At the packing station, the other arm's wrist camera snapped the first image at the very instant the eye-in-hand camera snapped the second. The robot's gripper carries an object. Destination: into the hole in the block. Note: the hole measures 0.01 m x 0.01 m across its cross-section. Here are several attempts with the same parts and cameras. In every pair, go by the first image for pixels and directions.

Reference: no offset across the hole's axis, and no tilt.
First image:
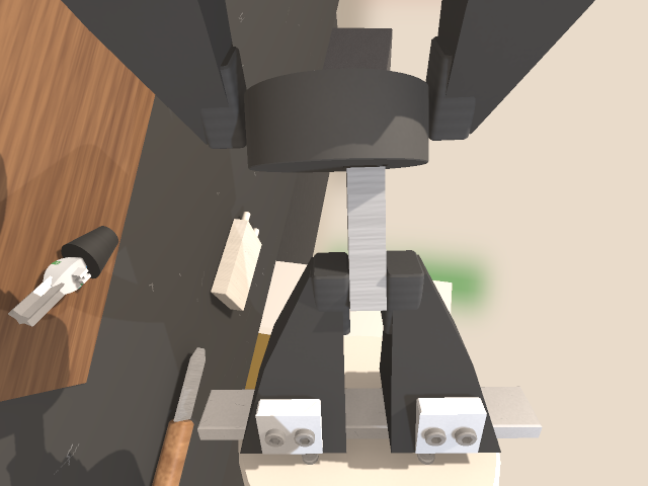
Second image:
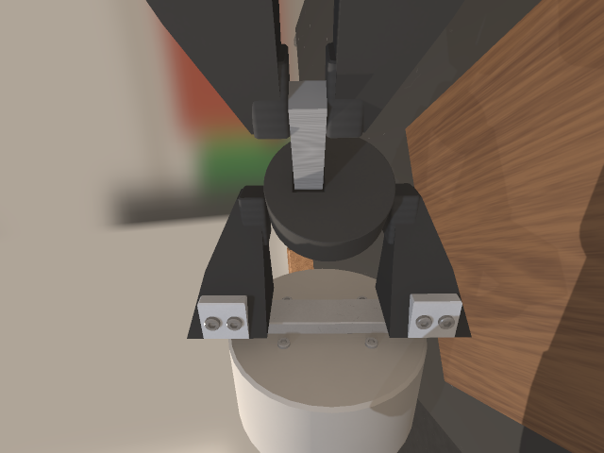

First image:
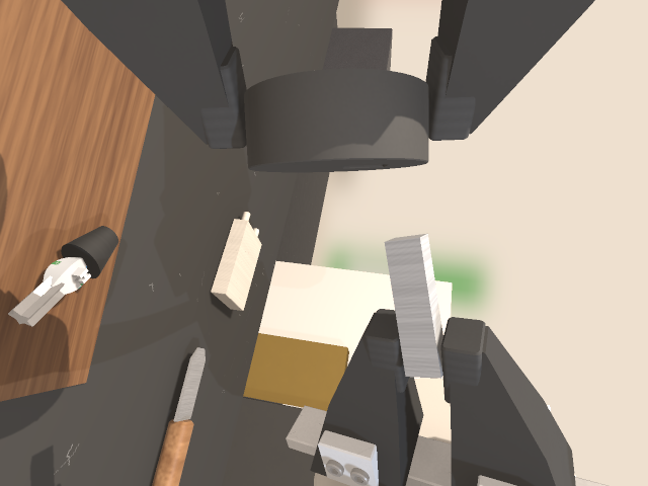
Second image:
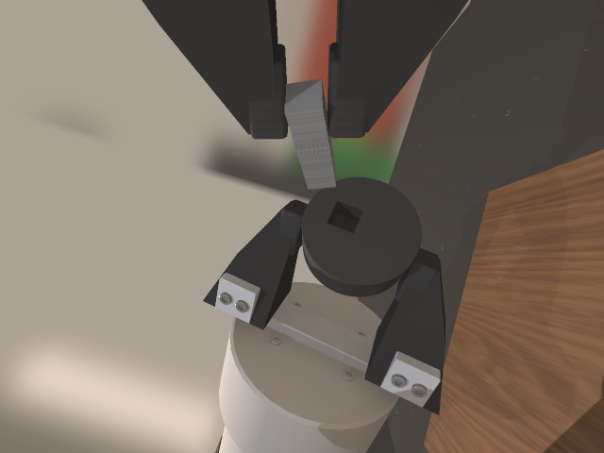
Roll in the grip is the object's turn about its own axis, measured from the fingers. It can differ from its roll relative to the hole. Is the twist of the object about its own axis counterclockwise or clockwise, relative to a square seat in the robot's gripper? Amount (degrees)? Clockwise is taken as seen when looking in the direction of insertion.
0°

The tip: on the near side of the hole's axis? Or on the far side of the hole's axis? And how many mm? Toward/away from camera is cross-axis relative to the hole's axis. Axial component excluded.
far side, 2.3 mm

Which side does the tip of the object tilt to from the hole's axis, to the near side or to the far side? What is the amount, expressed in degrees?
far side, 3°

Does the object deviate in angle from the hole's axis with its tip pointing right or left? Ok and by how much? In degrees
left, 8°

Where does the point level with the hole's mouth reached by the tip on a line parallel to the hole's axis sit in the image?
(406, 165)

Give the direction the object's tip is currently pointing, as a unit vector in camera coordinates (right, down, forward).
[-0.17, -0.98, -0.06]

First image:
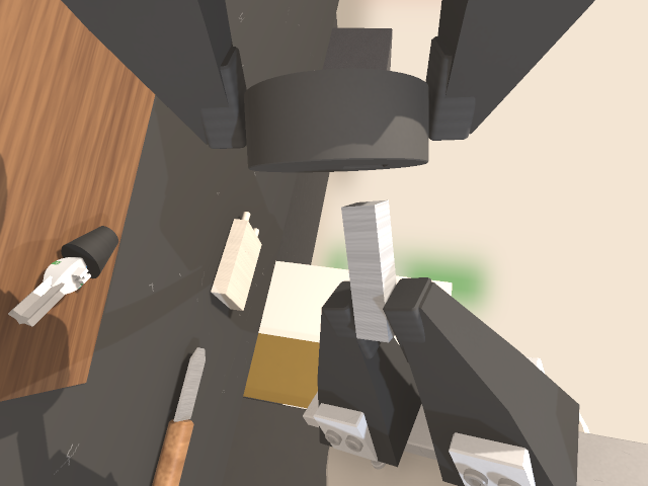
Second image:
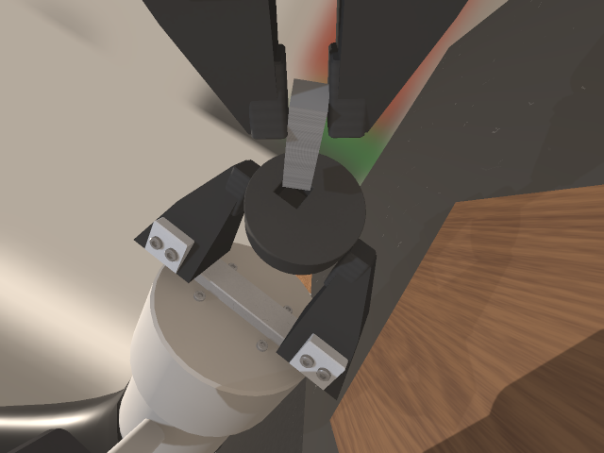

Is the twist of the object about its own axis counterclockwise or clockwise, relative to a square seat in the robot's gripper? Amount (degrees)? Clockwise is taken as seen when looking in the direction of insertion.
clockwise, 7°

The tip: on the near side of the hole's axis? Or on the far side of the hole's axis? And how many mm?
far side, 0.4 mm

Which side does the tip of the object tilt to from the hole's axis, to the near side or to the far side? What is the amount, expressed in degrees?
near side, 4°

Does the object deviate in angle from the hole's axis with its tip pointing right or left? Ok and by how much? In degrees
left, 5°

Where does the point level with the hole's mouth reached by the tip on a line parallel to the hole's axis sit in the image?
(364, 166)

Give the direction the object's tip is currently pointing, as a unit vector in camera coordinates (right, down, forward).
[-0.13, -0.97, -0.18]
